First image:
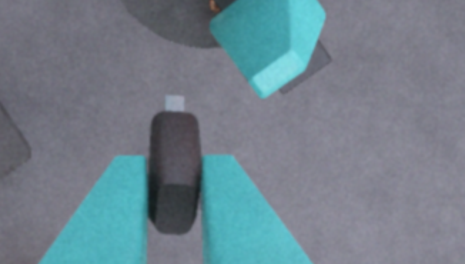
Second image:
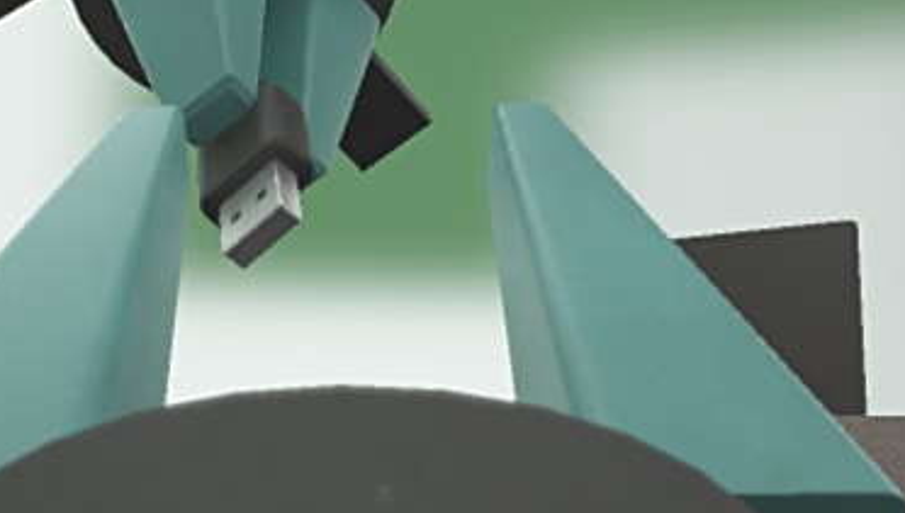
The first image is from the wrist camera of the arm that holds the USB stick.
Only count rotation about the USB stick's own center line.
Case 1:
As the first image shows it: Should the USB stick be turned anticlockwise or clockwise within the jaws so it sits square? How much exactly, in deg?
5° anticlockwise
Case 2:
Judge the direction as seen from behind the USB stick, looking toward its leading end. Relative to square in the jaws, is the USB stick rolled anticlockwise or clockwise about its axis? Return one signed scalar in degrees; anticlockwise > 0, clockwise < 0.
-5
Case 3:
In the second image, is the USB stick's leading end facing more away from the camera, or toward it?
Toward
